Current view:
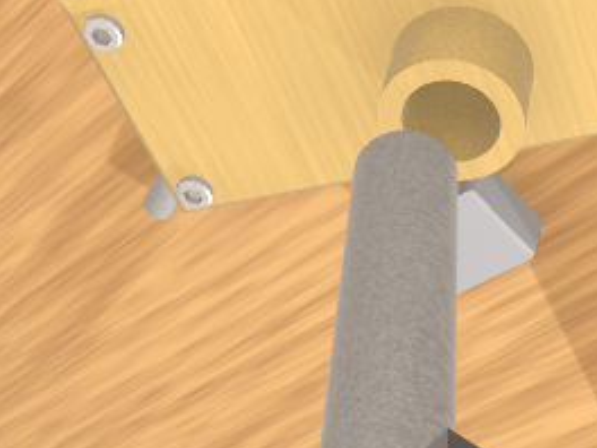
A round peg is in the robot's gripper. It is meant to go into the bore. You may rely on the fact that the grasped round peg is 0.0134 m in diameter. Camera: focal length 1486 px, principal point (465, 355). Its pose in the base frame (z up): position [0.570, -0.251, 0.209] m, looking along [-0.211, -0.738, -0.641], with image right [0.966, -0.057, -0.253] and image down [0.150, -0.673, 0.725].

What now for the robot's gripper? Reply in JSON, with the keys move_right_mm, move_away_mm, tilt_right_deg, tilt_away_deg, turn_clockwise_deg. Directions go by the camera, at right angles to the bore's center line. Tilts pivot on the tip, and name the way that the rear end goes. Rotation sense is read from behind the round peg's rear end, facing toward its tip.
{"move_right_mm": 4.2, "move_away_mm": 2.2, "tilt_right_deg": -5, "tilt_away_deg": 10, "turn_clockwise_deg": 0}

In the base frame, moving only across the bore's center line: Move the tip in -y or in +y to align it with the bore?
-y

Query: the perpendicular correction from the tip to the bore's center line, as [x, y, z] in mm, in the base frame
[3.6, -3.2, -0.4]

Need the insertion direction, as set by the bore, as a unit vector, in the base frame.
[-0.13, -0.04, -0.99]
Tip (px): (405, 177)
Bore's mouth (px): (450, 122)
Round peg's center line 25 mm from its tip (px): (398, 287)
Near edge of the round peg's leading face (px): (414, 131)
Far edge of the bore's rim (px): (441, 160)
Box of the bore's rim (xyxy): [401, 80, 500, 161]
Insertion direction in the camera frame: [0.12, -0.71, 0.69]
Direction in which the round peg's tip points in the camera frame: [0.00, -0.60, 0.80]
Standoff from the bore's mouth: 16.0 mm
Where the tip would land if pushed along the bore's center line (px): (423, 102)
